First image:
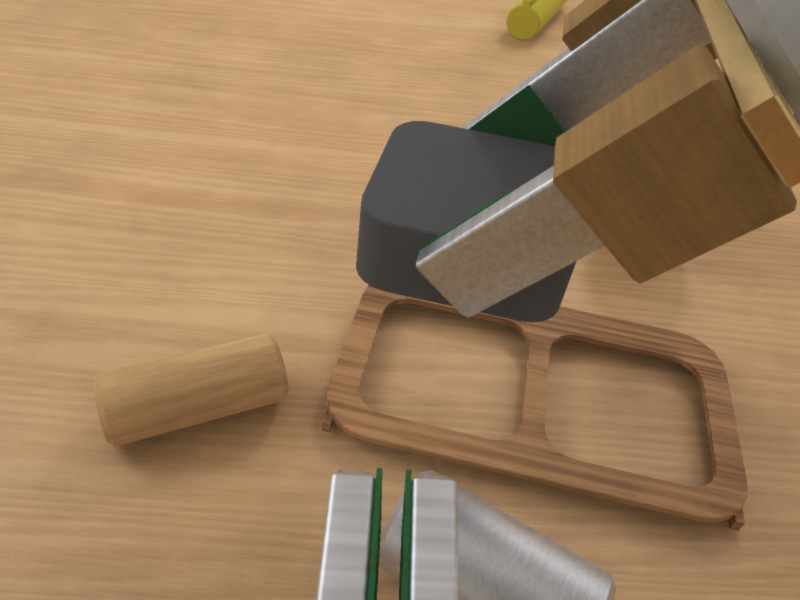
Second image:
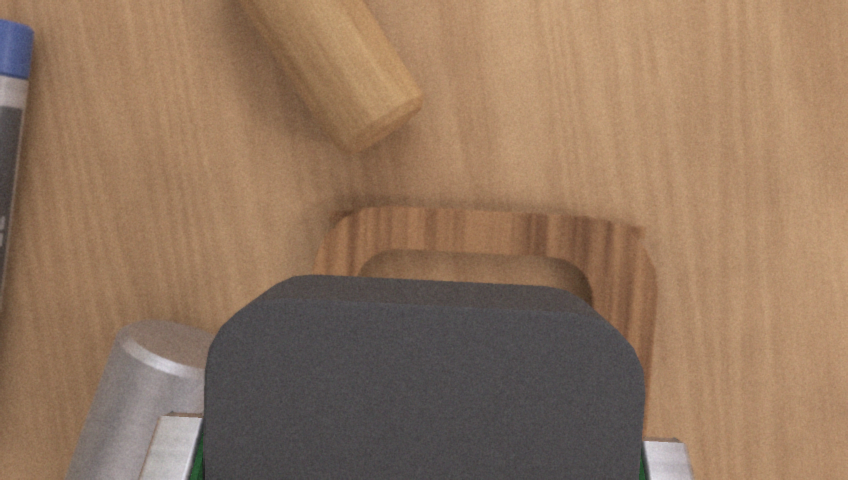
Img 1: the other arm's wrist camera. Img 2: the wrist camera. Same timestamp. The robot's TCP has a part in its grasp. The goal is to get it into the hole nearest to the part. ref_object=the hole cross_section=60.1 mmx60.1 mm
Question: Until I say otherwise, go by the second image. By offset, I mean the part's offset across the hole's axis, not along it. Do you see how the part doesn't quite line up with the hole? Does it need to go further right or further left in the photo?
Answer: It needs to go further right.
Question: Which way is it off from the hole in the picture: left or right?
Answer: Left
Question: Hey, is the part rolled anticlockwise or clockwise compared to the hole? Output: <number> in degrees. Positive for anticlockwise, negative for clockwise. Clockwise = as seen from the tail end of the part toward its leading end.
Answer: 0
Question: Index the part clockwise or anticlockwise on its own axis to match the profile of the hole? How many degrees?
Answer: 0°
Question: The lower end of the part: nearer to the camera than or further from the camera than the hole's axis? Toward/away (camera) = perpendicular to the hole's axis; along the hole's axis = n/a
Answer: nearer
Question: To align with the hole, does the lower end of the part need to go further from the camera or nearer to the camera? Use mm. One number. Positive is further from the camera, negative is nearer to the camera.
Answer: 3.1
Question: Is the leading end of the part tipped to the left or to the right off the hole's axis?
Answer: left
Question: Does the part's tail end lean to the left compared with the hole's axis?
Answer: no
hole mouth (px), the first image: (448, 362)
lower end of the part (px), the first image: (465, 245)
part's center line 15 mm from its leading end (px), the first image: (474, 203)
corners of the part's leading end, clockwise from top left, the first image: (392, 177), (563, 212), (558, 331), (347, 284)
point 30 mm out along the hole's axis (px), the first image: (461, 307)
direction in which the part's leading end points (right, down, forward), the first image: [-0.10, 0.73, 0.67]
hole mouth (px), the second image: (468, 371)
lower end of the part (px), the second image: (420, 454)
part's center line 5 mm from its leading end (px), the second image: (420, 466)
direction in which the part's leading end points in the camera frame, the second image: [0.01, -0.10, 1.00]
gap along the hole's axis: 63.8 mm
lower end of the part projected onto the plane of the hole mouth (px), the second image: (435, 356)
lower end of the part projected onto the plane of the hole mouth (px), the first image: (436, 377)
